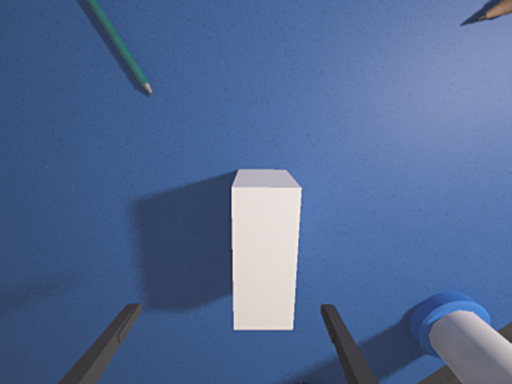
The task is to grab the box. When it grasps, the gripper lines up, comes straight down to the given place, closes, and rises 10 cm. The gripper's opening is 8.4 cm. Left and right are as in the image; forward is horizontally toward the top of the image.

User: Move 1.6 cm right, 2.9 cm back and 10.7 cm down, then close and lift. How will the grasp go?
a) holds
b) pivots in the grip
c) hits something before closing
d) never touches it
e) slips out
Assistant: a
